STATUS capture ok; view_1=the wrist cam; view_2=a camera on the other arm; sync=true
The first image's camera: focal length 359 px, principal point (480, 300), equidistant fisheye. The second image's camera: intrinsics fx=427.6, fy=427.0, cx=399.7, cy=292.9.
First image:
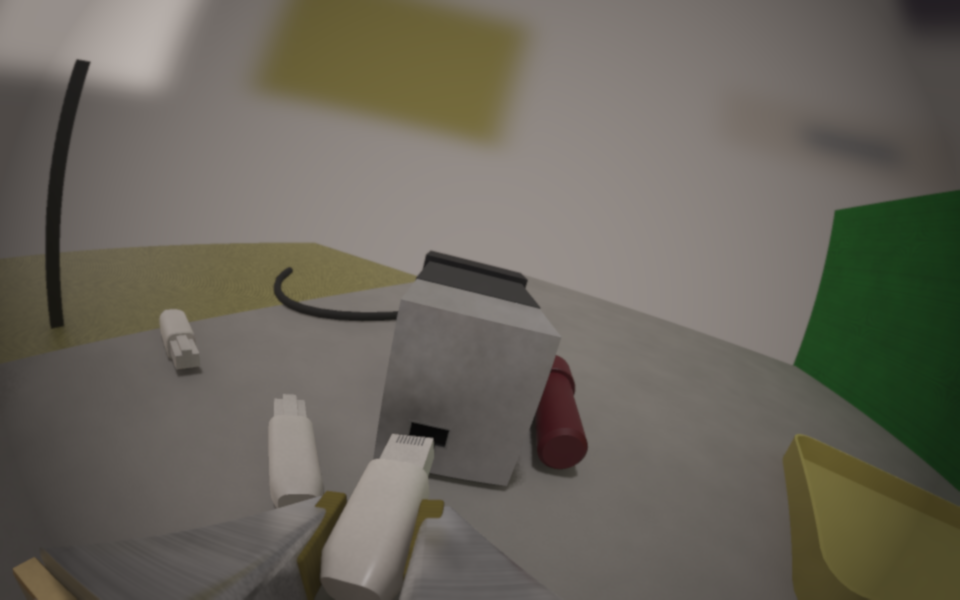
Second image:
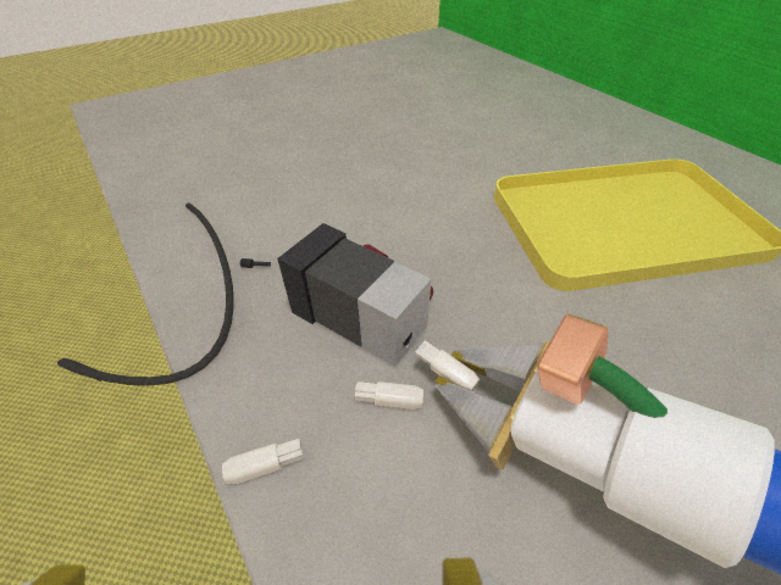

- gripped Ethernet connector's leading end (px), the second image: (420, 347)
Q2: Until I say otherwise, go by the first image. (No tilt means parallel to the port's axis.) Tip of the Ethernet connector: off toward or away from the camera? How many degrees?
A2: Toward, 3°
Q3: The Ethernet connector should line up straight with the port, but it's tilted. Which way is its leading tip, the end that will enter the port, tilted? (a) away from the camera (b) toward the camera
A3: b
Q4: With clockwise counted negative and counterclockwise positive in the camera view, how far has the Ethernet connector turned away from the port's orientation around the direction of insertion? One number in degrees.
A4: +13°
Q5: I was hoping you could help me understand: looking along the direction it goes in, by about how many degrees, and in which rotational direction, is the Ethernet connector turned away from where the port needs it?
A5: 13° counterclockwise
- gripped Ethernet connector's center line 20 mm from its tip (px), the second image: (441, 362)
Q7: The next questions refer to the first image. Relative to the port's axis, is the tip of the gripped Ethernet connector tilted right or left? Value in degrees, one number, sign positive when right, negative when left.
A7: 7
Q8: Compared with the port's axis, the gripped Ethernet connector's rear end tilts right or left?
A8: left
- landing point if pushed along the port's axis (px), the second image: (405, 339)
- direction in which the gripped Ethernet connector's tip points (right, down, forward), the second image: [-0.76, -0.51, 0.39]
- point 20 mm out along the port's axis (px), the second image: (430, 351)
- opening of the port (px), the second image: (407, 339)
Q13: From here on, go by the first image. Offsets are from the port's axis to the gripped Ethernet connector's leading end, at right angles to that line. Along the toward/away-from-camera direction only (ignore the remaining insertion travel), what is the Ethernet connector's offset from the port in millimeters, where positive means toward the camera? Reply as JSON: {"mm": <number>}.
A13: {"mm": 4.9}
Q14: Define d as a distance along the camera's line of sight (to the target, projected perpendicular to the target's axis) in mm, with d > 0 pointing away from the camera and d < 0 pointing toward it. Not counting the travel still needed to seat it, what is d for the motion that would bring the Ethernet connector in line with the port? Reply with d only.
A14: 4.9
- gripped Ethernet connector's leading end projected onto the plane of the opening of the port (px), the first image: (418, 420)
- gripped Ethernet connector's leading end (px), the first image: (413, 445)
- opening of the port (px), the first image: (428, 434)
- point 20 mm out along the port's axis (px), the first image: (422, 475)
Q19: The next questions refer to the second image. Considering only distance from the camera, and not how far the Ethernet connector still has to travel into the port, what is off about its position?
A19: It is too close to the camera
